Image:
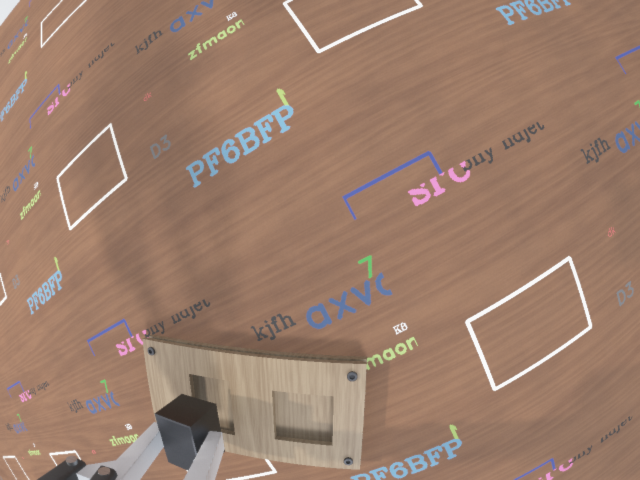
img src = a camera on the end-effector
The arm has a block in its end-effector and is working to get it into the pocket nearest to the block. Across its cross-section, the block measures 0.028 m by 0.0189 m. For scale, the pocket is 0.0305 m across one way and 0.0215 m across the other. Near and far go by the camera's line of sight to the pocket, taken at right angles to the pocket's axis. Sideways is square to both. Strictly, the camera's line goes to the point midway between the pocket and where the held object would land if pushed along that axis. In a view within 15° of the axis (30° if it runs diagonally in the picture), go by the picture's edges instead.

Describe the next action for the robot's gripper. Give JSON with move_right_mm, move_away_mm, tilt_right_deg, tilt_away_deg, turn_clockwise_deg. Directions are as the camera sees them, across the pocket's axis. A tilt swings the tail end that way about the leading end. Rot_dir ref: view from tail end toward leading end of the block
{"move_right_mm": -3.0, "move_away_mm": -3.3, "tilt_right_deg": 3, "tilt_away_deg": -7, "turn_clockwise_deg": 0}
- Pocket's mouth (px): (211, 405)
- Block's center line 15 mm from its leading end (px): (184, 440)
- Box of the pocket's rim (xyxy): [188, 373, 235, 435]
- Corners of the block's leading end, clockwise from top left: (183, 394), (216, 403), (224, 450), (193, 439)
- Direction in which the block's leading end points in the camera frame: [0.29, -0.07, 0.96]
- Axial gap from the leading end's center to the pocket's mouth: 9.8 mm
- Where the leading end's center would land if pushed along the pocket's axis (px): (213, 413)
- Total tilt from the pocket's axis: 8°
